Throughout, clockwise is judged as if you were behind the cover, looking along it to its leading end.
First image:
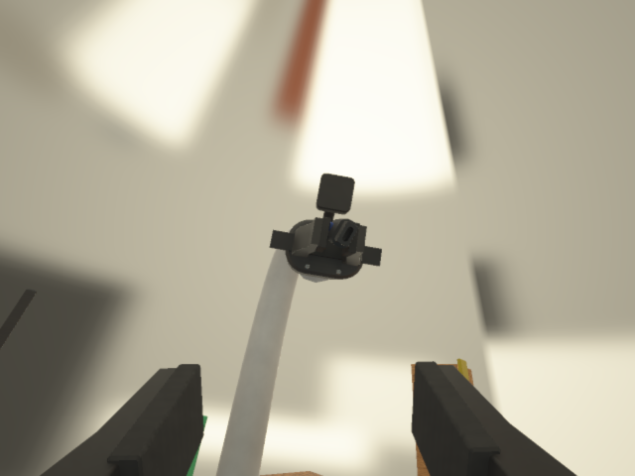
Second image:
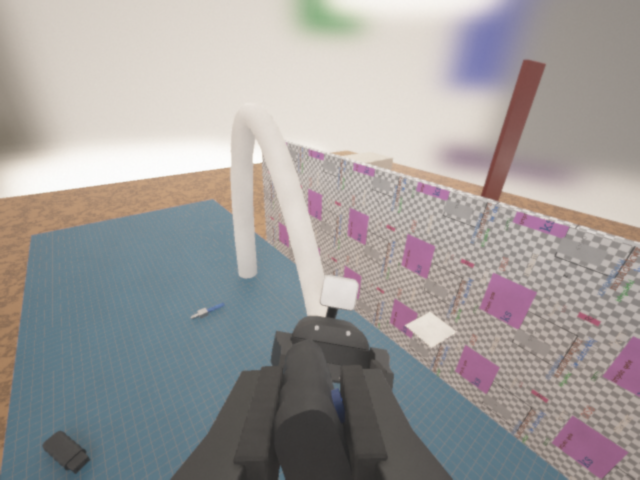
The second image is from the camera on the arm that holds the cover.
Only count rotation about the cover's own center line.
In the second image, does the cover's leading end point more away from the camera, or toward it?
away

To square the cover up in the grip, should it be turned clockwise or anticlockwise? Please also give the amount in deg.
20° clockwise

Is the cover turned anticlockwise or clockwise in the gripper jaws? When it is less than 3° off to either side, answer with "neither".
anticlockwise
